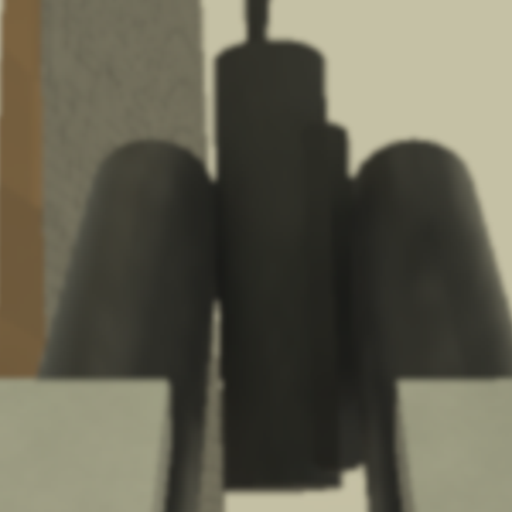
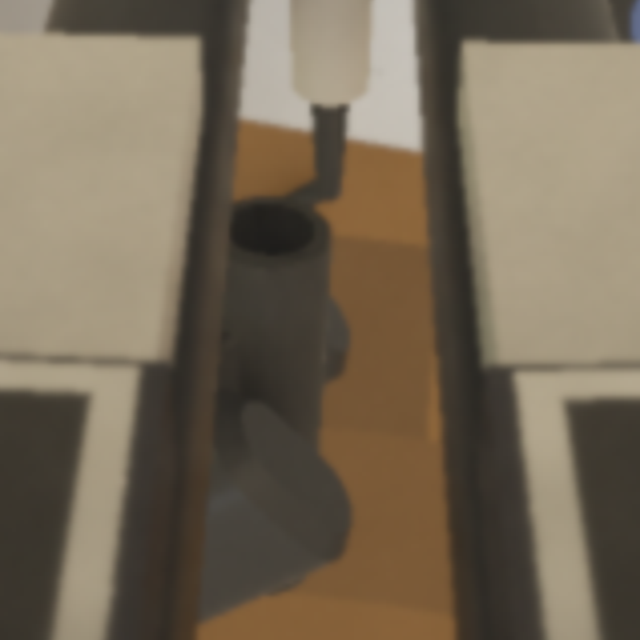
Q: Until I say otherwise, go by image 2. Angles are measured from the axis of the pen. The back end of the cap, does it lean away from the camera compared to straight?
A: No

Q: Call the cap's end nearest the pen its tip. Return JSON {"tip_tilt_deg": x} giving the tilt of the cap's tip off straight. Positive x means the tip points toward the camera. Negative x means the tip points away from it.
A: {"tip_tilt_deg": -2}

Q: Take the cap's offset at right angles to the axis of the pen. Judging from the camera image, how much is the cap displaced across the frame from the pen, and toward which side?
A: 4.4 mm toward the left

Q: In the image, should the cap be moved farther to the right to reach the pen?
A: Yes

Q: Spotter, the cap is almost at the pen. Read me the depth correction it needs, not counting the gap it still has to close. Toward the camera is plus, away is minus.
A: -1.0 mm

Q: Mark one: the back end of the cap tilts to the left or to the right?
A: left

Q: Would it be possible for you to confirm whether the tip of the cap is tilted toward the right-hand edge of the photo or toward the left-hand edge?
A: It is tilted toward the right-hand edge.
